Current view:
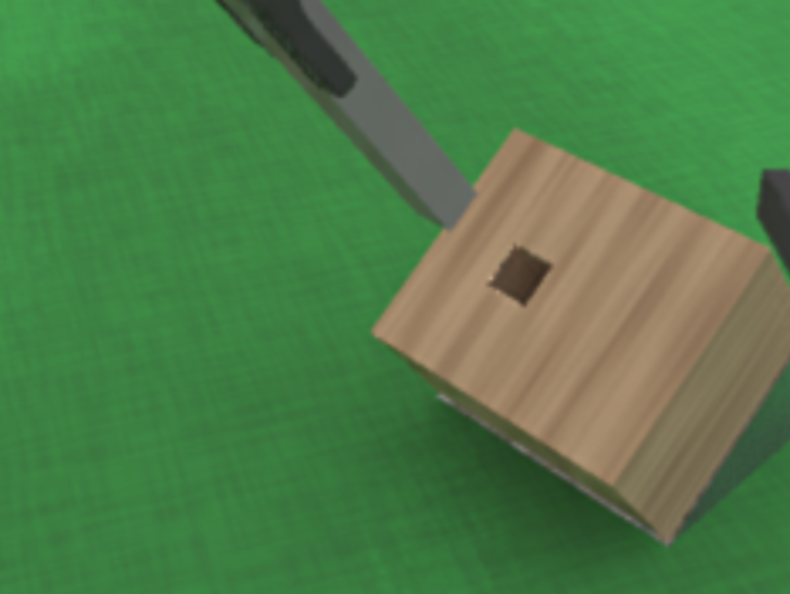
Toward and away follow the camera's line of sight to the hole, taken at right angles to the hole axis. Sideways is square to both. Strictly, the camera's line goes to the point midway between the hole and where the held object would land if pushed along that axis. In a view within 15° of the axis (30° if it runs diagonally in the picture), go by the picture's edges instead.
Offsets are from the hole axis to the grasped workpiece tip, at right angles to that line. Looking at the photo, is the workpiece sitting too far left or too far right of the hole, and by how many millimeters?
Too far left, 1.8 mm

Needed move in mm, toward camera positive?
4.5 mm

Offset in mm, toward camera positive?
-4.5 mm
